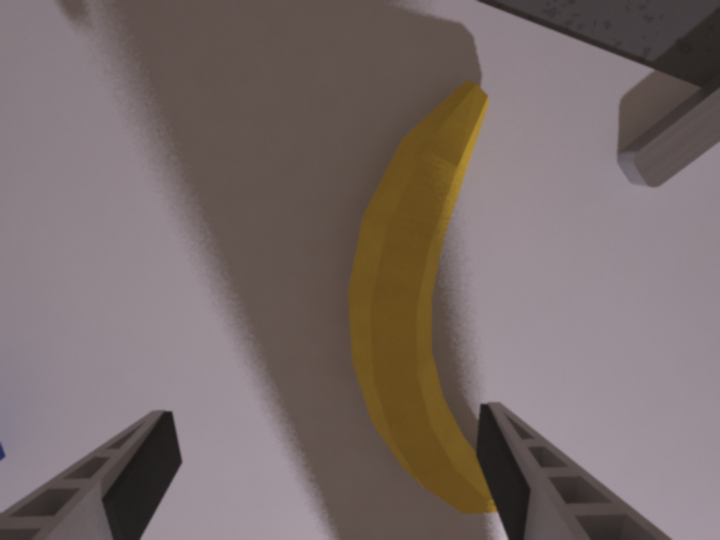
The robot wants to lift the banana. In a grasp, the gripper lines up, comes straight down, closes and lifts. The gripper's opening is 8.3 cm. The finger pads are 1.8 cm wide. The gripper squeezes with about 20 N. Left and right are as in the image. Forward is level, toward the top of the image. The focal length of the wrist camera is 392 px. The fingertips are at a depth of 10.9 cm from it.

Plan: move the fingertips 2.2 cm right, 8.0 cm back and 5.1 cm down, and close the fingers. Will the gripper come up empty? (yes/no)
yes

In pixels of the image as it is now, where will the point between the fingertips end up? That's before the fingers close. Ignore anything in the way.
(387, 498)

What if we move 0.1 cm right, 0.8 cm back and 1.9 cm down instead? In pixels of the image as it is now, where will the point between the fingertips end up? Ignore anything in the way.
(334, 412)

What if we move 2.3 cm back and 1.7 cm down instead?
(333, 453)
